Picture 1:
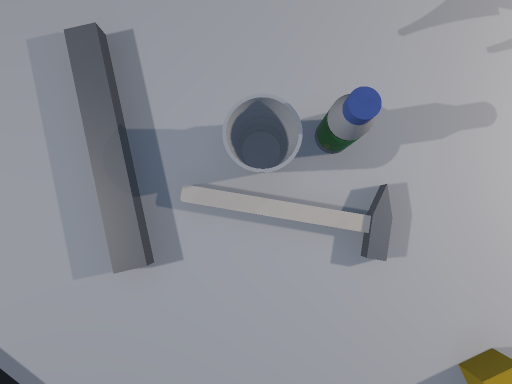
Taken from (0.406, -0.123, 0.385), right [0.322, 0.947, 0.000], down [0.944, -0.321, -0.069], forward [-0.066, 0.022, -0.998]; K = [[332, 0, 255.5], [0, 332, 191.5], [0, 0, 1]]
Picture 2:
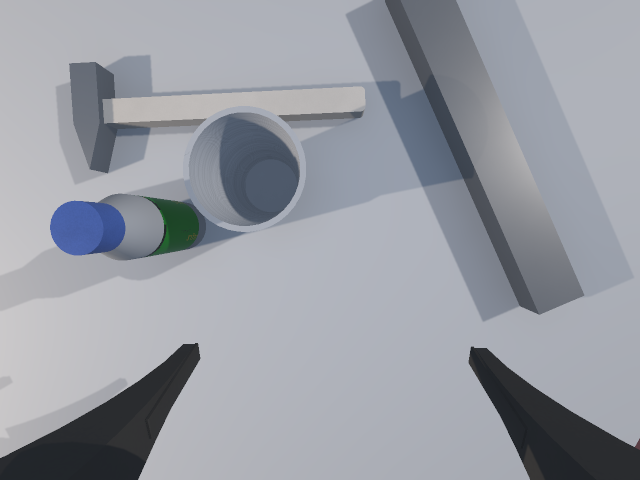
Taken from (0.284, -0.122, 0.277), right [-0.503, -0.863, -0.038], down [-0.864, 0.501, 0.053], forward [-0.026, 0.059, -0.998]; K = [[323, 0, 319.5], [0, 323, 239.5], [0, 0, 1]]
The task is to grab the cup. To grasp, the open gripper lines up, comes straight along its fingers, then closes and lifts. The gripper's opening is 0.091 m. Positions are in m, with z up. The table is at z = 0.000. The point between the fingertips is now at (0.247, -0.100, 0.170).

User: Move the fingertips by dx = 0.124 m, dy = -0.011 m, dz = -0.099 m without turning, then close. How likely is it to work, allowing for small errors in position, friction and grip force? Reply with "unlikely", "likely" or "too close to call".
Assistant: unlikely
